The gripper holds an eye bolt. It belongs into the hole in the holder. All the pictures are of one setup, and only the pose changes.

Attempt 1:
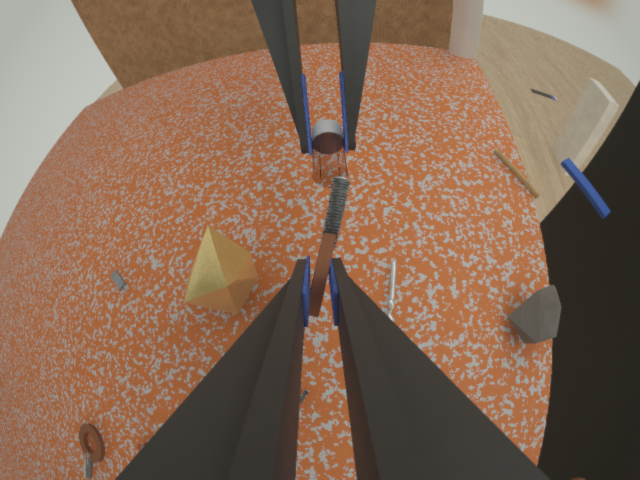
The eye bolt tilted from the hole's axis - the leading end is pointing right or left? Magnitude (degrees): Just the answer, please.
right, 16 deg
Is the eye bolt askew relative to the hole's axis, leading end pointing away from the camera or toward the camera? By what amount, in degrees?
toward, 23 deg
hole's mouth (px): [330, 177]
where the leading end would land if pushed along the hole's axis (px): [341, 176]
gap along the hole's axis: 0.18 cm

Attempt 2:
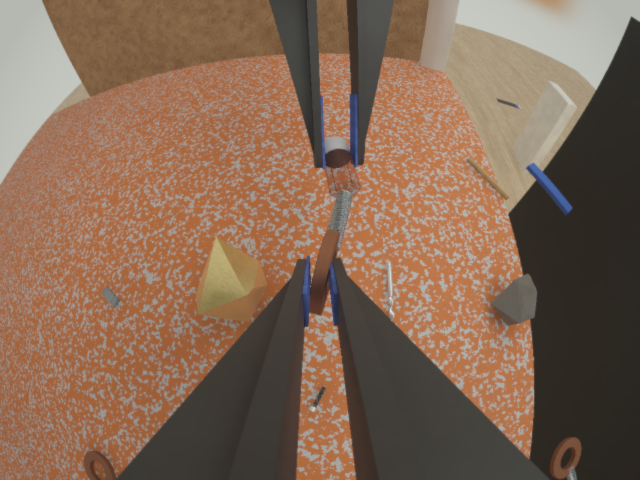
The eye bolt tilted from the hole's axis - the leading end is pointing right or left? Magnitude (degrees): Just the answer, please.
right, 21 deg
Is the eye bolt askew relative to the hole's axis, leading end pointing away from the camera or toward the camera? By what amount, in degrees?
away, 6 deg
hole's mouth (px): [345, 190]
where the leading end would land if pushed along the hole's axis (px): [344, 191]
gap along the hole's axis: 0.21 cm

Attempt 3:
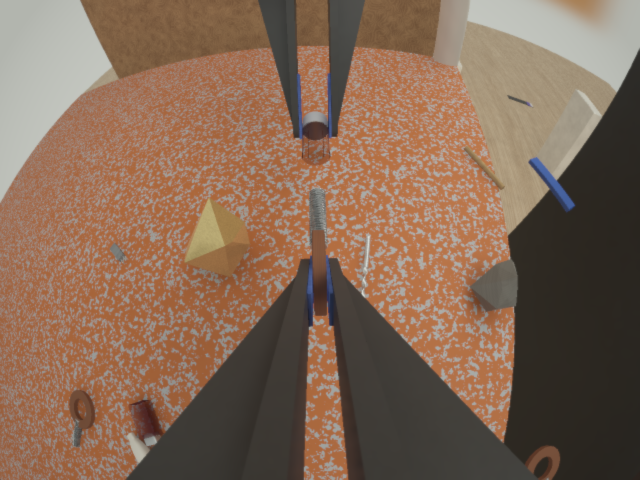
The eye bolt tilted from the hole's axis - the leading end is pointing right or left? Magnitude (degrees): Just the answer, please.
0 deg
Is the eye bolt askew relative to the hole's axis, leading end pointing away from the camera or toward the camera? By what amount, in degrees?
0 deg
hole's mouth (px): [316, 156]
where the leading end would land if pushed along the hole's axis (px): [316, 156]
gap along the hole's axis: 2.47 cm

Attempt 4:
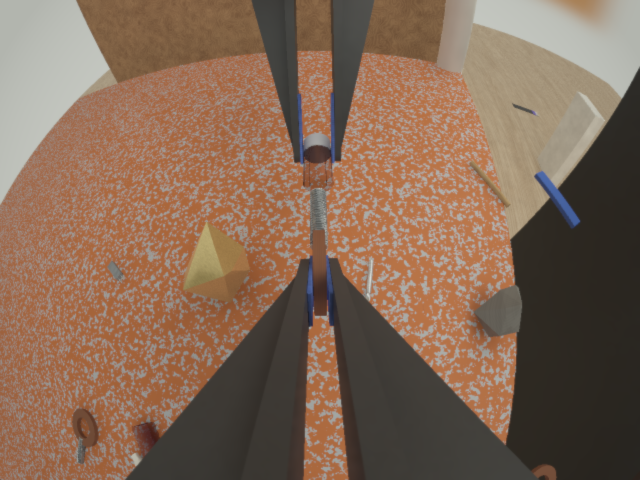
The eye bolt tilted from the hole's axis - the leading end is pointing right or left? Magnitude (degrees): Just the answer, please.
right, 1 deg
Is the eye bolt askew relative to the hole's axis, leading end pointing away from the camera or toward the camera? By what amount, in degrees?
away, 1 deg
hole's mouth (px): [318, 184]
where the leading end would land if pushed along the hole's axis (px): [317, 181]
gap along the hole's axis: 0.73 cm

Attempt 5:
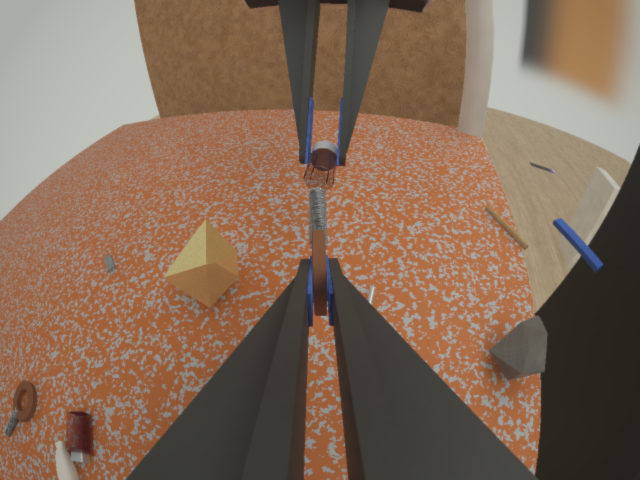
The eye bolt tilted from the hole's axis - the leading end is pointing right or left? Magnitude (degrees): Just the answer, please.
left, 11 deg
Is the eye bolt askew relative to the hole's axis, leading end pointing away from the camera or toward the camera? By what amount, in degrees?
toward, 16 deg
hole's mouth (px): [318, 179]
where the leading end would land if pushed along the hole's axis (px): [318, 184]
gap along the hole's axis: 0.72 cm

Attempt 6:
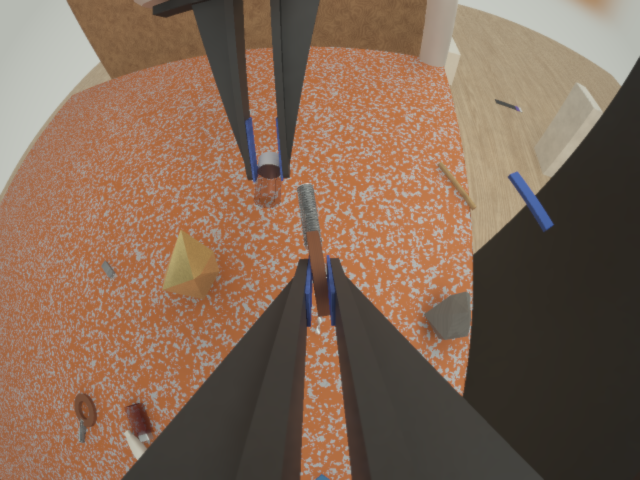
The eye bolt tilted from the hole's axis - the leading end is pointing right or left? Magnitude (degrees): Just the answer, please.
left, 7 deg
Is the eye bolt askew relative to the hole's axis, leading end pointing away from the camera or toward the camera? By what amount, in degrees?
toward, 3 deg
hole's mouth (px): [267, 201]
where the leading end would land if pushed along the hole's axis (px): [305, 172]
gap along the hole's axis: 0.91 cm

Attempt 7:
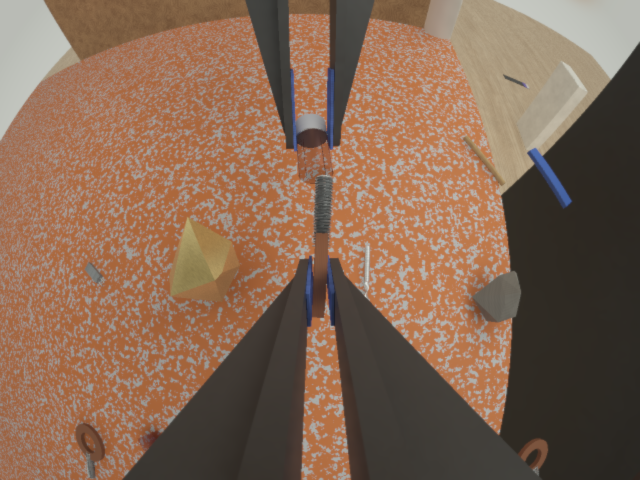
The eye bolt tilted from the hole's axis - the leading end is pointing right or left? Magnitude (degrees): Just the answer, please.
right, 10 deg
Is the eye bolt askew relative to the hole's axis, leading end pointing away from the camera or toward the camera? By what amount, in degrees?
toward, 15 deg
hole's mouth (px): [316, 175]
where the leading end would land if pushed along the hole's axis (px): [323, 170]
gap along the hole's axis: 0.38 cm

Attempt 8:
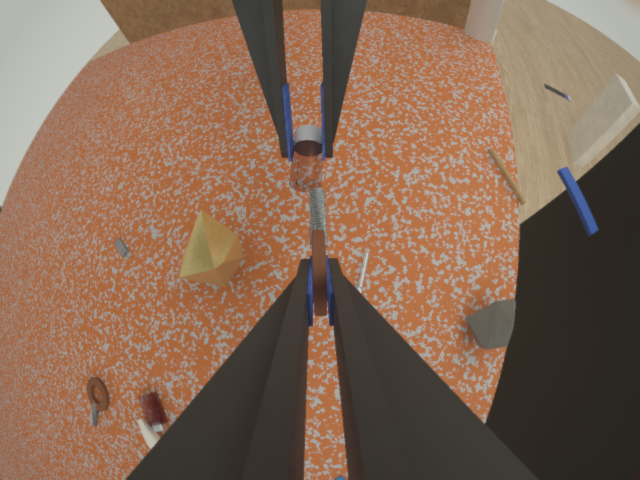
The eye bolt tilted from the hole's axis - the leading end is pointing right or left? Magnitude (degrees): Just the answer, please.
left, 4 deg
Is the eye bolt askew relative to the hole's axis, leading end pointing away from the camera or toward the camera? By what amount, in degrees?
away, 11 deg
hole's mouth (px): [305, 185]
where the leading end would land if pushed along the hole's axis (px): [317, 189]
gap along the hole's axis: 0.14 cm
